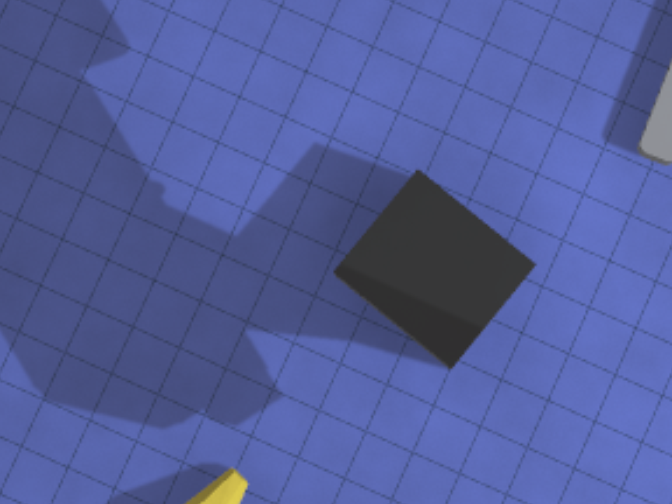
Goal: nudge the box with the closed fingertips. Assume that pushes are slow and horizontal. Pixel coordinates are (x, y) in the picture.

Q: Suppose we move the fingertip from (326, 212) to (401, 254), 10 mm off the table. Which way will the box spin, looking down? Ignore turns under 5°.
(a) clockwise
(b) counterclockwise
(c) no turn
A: c
